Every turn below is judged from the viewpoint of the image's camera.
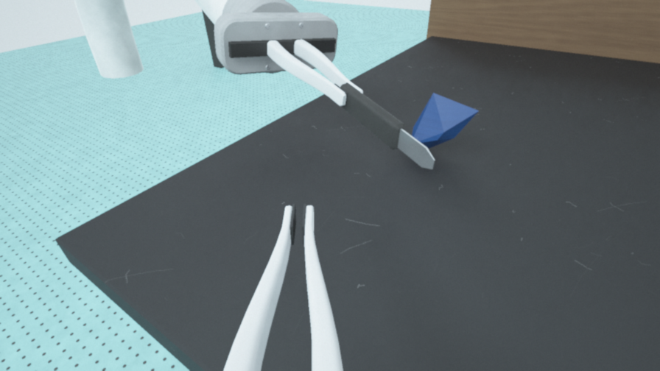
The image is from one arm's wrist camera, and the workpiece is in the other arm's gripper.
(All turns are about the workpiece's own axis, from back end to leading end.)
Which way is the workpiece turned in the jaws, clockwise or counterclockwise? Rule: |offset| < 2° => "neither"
counterclockwise

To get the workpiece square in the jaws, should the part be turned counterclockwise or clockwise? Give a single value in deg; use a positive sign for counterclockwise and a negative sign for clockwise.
-6
